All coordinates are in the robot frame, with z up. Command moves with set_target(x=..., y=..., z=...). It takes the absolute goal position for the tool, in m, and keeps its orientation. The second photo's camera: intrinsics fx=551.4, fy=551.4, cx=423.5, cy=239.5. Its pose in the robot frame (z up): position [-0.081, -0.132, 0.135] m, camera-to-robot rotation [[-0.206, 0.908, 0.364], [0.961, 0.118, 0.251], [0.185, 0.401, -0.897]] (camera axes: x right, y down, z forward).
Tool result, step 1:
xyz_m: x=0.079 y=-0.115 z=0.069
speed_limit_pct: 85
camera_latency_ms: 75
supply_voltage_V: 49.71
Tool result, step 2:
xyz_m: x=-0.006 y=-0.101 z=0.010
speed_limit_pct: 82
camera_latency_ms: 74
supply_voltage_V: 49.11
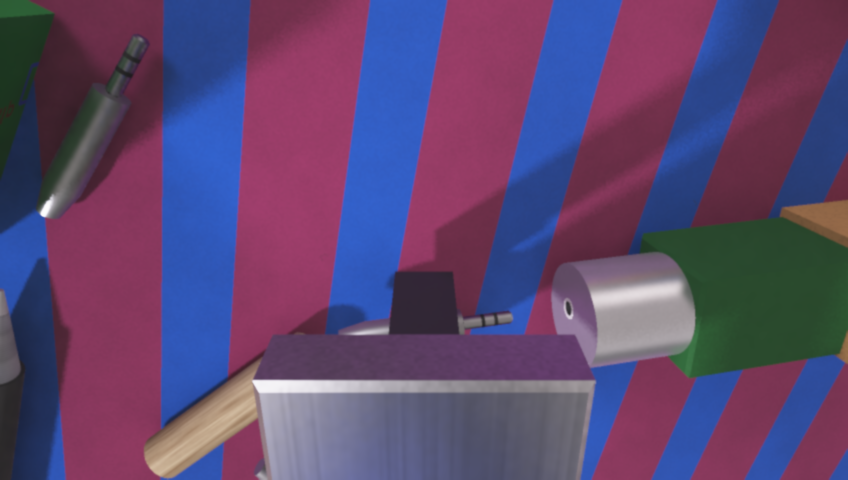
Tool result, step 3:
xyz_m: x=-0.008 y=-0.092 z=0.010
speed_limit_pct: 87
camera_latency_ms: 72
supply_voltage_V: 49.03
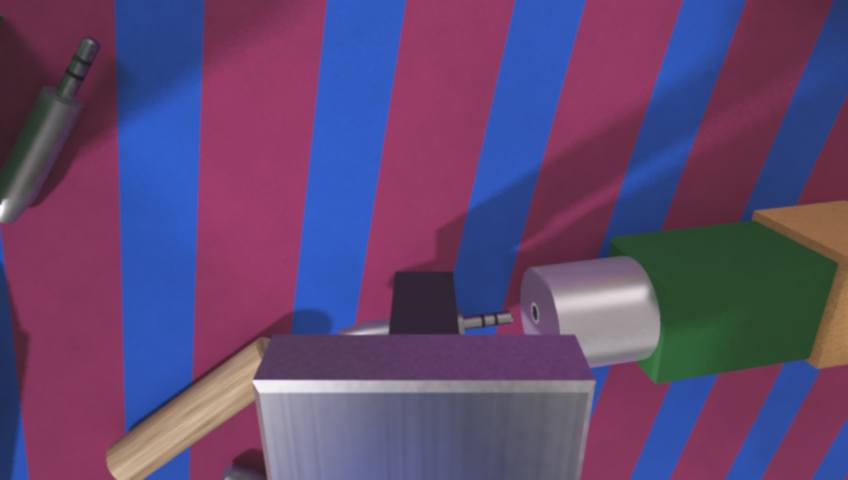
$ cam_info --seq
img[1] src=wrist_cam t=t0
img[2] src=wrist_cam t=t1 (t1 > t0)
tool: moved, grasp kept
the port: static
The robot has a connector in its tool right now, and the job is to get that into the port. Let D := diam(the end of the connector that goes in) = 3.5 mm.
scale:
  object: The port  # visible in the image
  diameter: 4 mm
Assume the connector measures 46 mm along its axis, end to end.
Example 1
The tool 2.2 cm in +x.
set_target(x=0.014, y=-0.092, z=0.010)
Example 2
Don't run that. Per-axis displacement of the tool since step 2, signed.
x=-0.002 y=0.009 z=0.000
